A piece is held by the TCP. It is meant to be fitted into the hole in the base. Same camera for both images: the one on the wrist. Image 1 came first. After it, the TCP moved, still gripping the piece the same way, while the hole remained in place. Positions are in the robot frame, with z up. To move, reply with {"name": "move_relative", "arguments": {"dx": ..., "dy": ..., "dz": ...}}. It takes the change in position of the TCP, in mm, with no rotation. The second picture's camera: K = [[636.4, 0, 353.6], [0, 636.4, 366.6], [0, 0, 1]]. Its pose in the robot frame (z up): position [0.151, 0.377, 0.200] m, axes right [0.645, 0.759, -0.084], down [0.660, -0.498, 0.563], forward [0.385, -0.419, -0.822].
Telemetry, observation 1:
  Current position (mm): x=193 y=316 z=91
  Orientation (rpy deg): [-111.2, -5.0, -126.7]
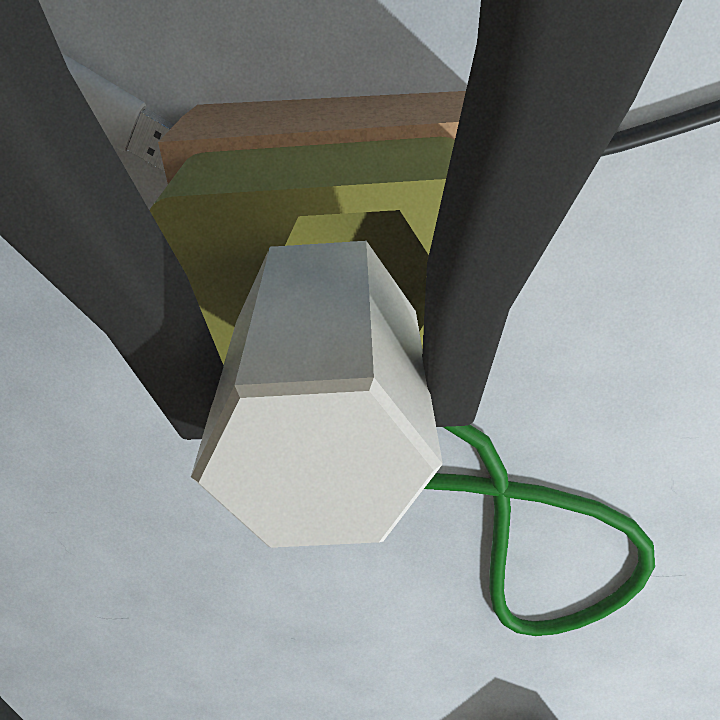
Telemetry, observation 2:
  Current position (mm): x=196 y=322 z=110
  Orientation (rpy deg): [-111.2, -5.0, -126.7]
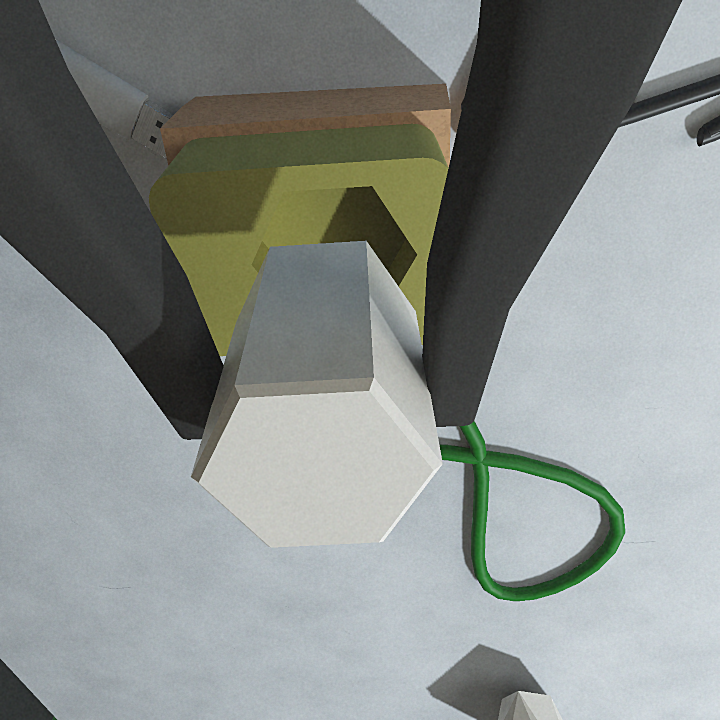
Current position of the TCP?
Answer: x=196 y=322 z=110

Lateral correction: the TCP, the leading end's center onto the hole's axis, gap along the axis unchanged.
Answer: {"name": "move_relative", "arguments": {"dx": 1, "dy": 1, "dz": 0}}

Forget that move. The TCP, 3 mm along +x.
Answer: {"name": "move_relative", "arguments": {"dx": 3, "dy": 0, "dz": 0}}
